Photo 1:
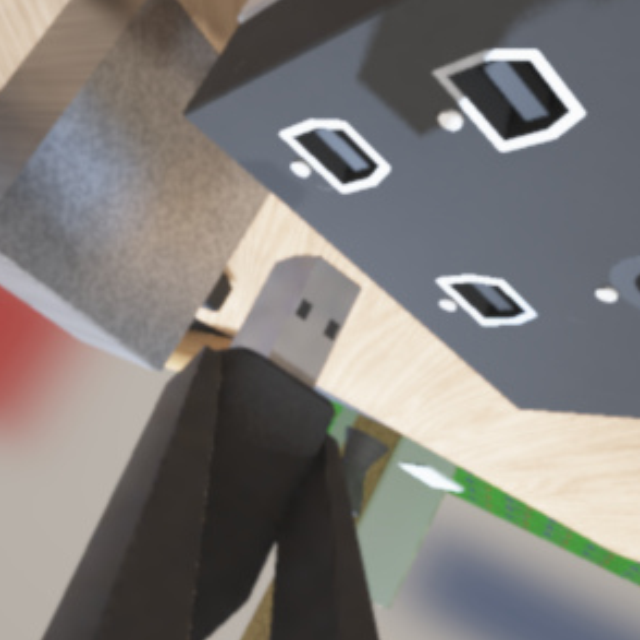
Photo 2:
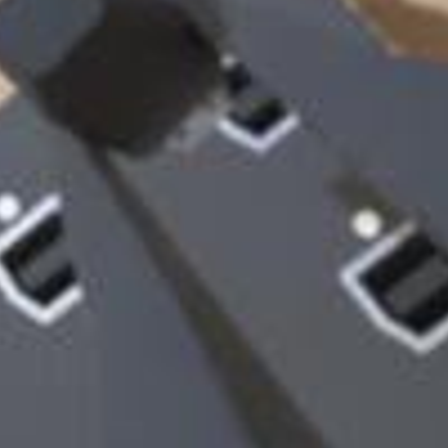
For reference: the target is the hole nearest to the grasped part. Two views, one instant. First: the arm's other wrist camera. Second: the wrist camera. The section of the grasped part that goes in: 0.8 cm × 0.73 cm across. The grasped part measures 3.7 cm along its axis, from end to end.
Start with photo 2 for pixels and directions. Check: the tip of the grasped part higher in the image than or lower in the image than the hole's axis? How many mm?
2.7 mm lower
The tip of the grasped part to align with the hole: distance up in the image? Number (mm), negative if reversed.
2.7
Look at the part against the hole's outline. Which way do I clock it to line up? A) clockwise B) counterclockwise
A
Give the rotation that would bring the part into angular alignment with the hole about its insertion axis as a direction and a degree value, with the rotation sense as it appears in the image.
clockwise 7 deg
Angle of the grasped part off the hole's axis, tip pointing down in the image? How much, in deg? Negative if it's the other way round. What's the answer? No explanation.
0
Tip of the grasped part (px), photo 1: [323, 276]
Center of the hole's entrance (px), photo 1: [338, 154]
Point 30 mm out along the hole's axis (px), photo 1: [202, 409]
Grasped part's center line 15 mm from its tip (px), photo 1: [257, 406]
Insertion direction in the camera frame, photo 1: [0.42, -0.84, 0.35]
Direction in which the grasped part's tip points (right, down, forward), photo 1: [0.42, -0.84, 0.35]
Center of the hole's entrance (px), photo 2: [258, 90]
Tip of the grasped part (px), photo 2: [184, 101]
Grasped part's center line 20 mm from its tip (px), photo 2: [115, 58]
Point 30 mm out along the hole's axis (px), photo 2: [169, 24]
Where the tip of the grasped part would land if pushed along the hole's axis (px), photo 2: [218, 122]
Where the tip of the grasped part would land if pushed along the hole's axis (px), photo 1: [369, 184]
